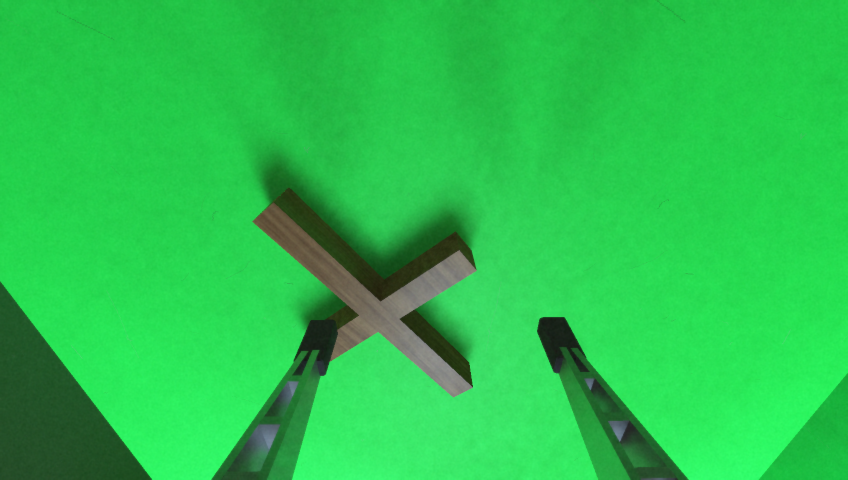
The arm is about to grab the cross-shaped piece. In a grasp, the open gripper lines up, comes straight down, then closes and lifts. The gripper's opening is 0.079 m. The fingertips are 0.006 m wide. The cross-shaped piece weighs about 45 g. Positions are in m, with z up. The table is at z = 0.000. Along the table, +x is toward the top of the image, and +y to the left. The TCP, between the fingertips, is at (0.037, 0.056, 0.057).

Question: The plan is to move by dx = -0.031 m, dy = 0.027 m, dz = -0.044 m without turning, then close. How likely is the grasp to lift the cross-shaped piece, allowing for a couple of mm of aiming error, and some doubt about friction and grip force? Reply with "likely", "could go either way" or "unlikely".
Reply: likely

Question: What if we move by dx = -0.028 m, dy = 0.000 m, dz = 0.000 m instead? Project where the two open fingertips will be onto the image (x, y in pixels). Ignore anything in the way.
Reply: (345, 375) and (527, 373)
